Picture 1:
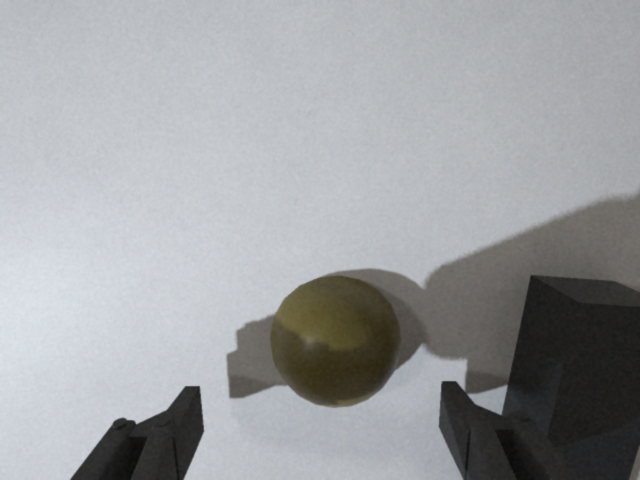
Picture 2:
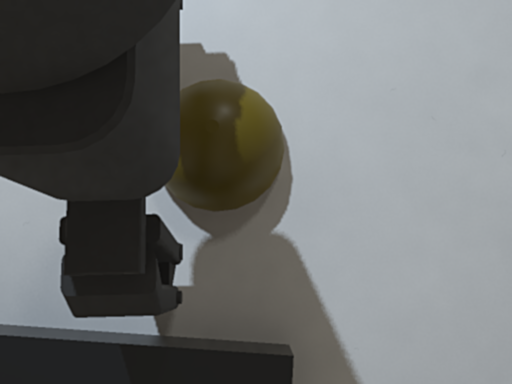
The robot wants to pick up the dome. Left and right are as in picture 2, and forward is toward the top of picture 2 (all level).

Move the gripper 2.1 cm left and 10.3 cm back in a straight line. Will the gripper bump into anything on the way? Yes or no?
Yes
